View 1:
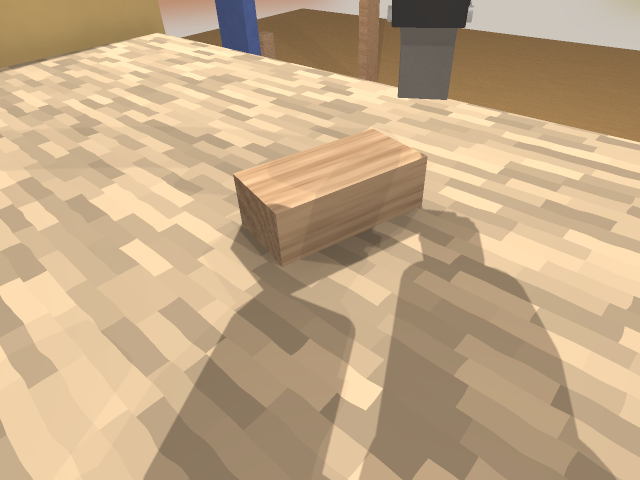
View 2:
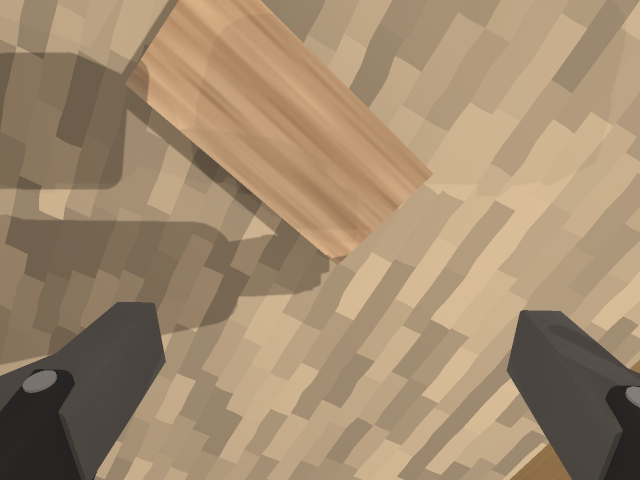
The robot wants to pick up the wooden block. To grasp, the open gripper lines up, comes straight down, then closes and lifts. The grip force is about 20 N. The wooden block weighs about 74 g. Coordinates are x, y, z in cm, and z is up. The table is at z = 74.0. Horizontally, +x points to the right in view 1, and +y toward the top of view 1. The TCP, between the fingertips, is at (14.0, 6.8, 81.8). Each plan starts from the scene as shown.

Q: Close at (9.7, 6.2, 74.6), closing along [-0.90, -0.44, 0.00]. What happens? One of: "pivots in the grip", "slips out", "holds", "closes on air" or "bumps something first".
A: bumps something first

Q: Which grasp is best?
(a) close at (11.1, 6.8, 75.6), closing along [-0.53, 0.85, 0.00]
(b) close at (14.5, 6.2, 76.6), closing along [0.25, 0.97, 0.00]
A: (a)

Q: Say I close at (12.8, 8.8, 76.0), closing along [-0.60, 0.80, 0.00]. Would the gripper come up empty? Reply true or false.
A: false

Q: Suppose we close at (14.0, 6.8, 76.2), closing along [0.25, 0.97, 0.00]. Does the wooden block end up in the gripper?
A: No.

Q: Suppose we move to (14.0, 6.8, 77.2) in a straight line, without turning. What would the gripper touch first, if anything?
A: Nothing

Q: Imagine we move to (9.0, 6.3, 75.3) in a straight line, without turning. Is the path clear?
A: No.

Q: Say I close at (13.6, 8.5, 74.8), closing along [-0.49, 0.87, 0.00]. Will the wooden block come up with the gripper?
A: Yes

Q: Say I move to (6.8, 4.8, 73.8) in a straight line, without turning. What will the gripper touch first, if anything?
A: The wooden block

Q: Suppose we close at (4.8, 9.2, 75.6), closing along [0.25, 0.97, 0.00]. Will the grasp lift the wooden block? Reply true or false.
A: false

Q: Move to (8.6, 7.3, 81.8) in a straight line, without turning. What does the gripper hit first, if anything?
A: Nothing

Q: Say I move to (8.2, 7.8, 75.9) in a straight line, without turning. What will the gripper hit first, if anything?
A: The wooden block

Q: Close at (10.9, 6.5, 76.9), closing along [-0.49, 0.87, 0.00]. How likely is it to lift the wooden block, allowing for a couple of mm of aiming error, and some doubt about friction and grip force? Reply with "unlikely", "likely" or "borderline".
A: borderline

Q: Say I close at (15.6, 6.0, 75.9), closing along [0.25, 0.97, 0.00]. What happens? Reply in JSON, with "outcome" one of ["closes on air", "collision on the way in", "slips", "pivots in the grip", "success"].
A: {"outcome": "closes on air"}

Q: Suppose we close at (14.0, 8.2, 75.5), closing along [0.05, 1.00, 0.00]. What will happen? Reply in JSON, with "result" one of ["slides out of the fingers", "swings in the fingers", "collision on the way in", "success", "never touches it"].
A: {"result": "slides out of the fingers"}

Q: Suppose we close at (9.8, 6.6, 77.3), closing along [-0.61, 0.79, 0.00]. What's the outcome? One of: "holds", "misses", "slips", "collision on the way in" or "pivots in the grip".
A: misses

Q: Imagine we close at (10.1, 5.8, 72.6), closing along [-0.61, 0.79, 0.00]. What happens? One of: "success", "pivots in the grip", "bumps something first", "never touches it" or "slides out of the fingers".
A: bumps something first
